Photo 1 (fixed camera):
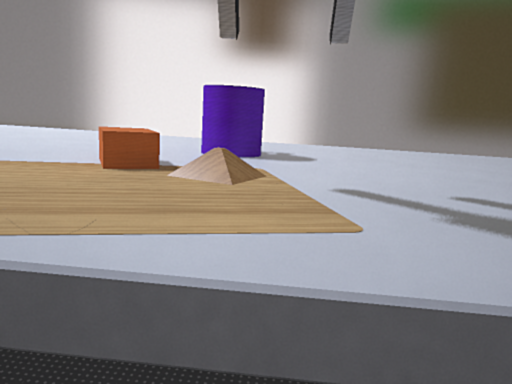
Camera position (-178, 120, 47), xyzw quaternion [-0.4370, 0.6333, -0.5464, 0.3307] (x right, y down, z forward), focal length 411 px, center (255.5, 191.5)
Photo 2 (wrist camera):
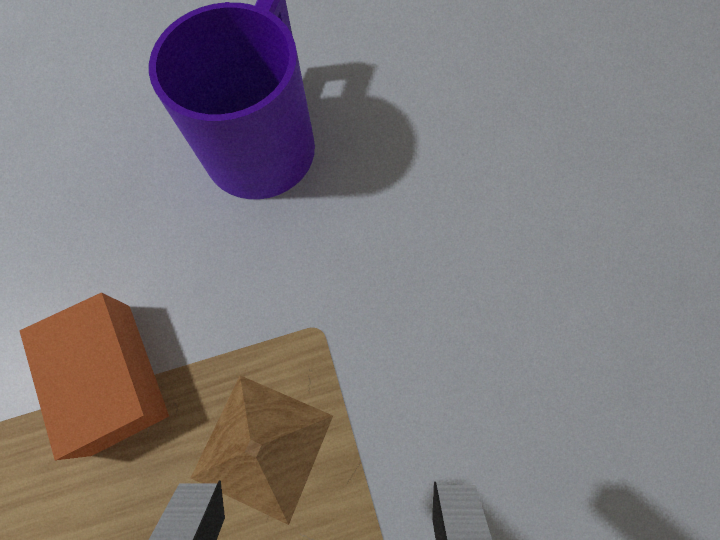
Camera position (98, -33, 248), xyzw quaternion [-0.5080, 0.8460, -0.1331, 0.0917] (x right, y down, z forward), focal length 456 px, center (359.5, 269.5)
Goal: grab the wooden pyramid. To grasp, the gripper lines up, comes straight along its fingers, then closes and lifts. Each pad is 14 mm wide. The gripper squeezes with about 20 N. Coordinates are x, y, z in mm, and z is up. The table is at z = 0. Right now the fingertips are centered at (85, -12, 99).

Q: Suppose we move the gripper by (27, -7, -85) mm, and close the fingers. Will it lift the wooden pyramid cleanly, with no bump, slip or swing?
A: No
